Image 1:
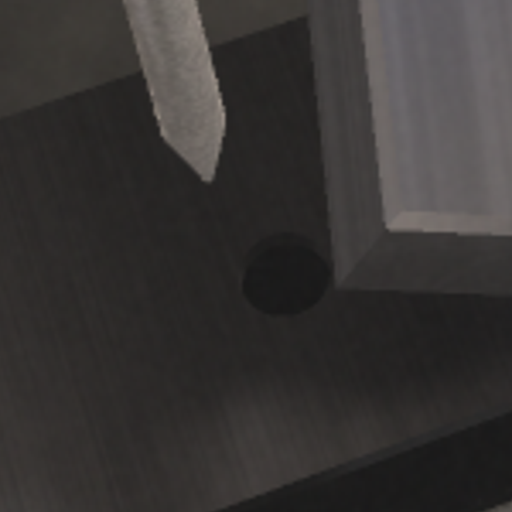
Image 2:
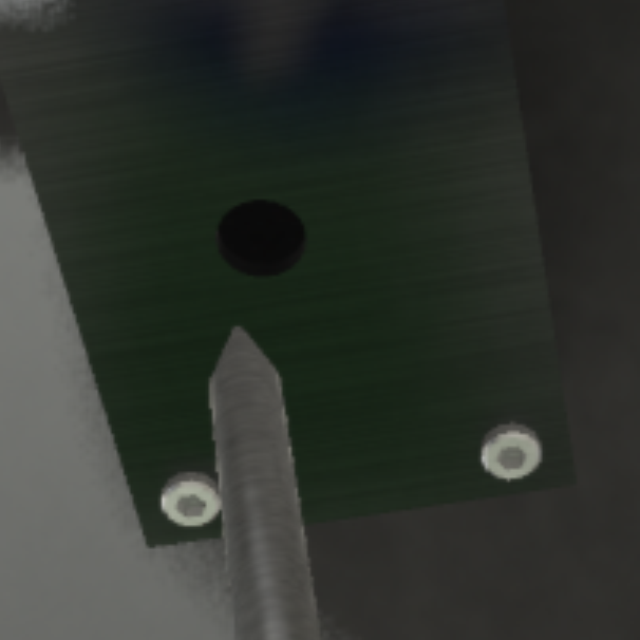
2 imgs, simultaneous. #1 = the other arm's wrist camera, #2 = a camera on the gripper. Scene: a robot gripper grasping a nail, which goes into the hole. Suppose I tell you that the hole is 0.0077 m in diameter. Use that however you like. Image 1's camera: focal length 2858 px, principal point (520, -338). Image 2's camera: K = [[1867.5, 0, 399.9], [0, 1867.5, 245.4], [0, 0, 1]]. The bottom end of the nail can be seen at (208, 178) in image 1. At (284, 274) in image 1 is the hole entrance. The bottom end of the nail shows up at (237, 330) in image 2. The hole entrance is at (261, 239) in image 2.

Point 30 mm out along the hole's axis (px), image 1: (255, 98)
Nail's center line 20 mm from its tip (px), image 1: (166, 24)
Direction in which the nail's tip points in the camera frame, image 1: [0.08, 0.69, 0.72]
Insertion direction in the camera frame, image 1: [0.01, 0.61, 0.79]
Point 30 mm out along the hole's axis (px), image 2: (245, 459)
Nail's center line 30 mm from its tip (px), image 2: (271, 591)
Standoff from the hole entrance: 20.5 mm
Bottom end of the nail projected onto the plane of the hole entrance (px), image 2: (249, 191)
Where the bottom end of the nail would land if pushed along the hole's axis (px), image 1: (231, 293)
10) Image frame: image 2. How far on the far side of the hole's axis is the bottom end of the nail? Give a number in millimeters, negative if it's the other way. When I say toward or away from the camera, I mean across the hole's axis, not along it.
-4.5
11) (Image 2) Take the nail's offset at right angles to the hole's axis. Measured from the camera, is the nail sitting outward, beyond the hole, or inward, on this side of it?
Inward
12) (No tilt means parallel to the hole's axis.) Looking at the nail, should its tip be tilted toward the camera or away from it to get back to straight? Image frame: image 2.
toward
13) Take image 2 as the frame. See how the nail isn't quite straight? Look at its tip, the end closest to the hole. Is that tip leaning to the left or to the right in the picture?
Left
